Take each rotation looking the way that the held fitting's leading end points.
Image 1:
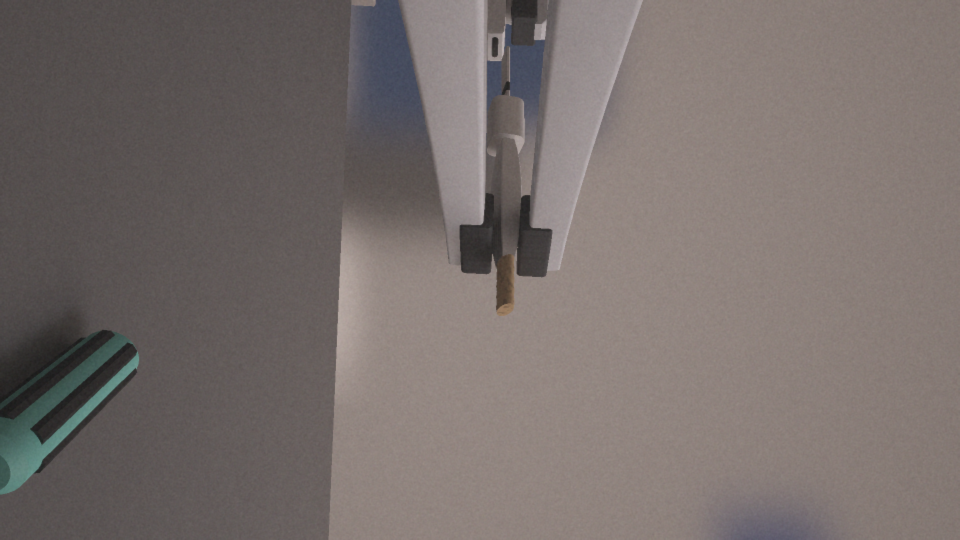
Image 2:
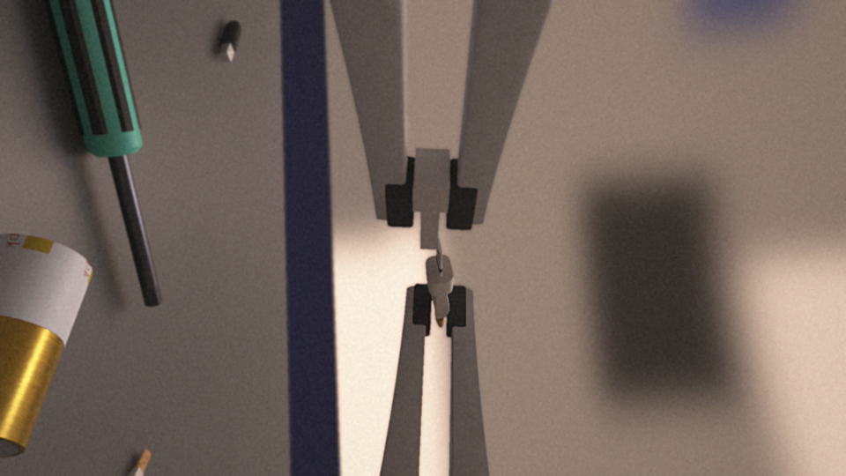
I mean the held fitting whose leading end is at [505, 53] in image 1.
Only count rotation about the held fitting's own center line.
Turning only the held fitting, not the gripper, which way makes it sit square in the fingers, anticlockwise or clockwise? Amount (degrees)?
14° anticlockwise
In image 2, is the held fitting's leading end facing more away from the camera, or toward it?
toward
